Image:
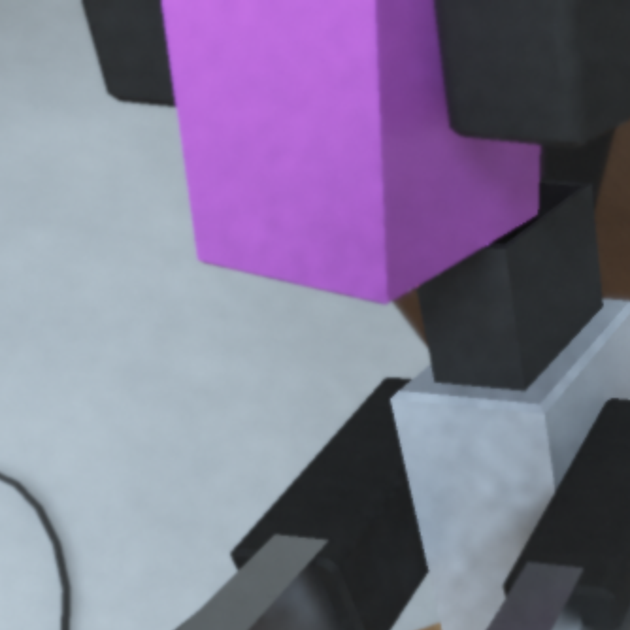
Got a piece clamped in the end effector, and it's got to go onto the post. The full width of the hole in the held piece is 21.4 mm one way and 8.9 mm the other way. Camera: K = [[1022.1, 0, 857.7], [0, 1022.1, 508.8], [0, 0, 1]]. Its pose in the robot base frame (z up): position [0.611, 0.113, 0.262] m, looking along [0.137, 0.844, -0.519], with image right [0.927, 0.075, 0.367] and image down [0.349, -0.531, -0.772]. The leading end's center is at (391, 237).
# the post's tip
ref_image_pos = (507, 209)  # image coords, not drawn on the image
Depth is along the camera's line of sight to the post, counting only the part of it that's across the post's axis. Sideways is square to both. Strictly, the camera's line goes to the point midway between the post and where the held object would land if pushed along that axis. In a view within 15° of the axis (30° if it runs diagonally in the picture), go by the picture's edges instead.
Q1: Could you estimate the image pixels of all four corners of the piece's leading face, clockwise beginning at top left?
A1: (197, 264), (394, 184), (537, 217), (387, 307)

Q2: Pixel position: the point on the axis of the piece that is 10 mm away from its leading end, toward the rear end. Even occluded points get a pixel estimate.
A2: (386, 103)

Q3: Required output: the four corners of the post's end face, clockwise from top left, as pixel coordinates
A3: (406, 241), (509, 177), (591, 183), (504, 249)

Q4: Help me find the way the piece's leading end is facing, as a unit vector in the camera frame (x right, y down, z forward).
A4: [-0.19, 0.85, 0.50]

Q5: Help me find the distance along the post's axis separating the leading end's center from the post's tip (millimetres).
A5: 1.8

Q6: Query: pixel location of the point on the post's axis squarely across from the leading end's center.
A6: (504, 189)

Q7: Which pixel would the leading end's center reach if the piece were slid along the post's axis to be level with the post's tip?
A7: (395, 259)

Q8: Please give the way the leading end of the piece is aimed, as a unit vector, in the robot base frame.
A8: [0.19, -0.04, -0.98]

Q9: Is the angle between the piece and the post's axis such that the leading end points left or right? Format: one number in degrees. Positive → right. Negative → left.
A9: -9

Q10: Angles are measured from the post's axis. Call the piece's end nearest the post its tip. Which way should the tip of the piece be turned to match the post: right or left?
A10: Right

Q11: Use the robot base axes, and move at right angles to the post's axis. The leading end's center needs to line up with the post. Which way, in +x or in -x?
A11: +x

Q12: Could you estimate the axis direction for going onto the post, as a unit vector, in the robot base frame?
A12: [0.33, 0.00, -0.95]

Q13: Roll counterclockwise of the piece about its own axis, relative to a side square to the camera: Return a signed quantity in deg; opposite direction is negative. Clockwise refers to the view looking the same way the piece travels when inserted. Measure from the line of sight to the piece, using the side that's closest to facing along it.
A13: -29

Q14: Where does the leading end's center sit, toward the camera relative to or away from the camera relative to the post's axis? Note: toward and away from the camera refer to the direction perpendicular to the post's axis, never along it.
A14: toward

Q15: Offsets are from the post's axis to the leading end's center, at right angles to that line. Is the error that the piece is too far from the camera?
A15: No

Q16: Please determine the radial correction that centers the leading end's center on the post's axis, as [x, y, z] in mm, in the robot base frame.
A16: [3.3, 14.7, 1.1]

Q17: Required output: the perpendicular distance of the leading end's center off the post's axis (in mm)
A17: 15.2
